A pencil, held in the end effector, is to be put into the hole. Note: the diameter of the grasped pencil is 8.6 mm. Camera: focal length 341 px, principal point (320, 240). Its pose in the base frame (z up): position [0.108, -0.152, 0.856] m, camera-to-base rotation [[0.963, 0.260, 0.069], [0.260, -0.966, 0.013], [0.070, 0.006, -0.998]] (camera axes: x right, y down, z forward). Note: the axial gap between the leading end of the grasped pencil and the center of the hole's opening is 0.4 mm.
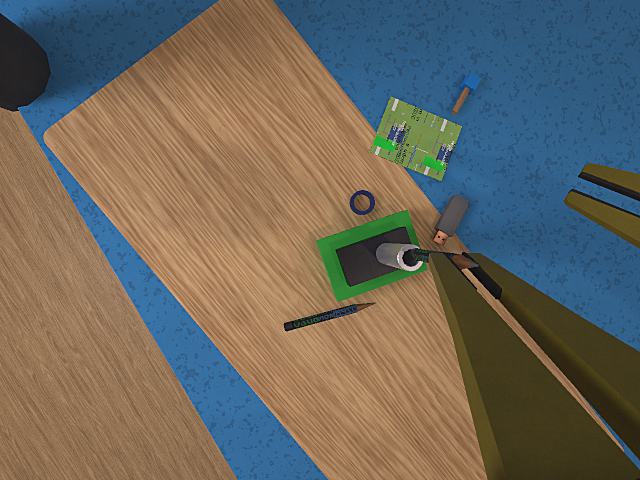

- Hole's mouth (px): (410, 257)
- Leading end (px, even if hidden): (415, 254)
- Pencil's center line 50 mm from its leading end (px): (441, 258)
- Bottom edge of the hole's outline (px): (409, 265)
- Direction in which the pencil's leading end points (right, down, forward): [0.00, -0.01, 1.00]
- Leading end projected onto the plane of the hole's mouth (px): (415, 254)
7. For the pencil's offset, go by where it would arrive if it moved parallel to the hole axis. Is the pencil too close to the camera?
No.
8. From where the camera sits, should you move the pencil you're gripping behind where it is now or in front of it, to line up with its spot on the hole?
In front
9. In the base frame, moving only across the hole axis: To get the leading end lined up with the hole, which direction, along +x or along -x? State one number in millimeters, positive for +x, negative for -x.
-2.3
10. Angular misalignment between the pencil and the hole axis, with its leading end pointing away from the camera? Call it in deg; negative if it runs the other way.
4
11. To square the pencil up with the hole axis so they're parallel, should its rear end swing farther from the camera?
Yes
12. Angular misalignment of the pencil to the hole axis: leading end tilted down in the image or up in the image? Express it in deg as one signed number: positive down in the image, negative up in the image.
-1
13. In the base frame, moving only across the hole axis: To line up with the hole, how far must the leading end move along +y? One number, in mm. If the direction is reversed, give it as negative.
-3.2
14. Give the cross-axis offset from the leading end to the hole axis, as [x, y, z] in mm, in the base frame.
[-2.3, -3.2, 0.0]
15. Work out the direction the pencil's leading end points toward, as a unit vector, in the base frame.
[0.07, 0.02, -1.00]
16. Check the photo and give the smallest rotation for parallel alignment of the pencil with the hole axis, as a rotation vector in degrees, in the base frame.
[-1, 4, 0]
